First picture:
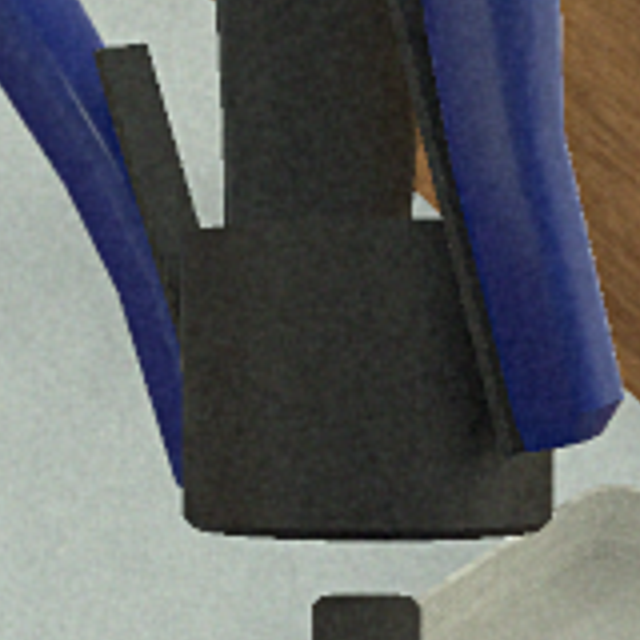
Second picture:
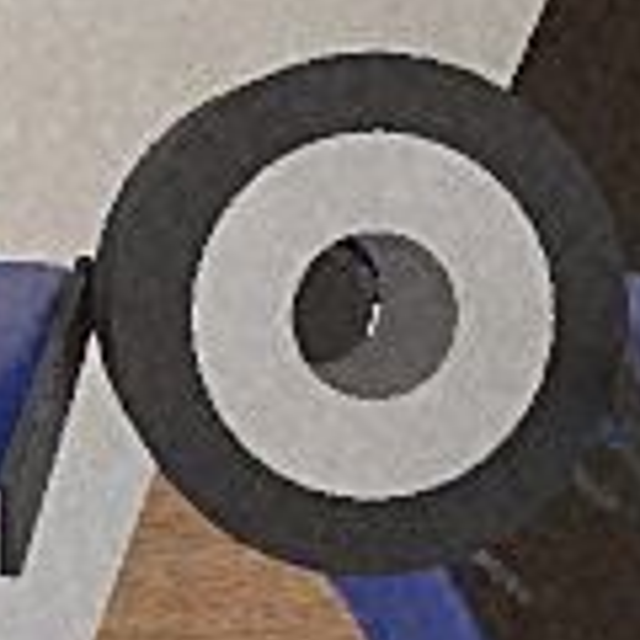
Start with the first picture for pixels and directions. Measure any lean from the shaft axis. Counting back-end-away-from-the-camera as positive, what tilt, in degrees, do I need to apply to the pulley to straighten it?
11 degrees
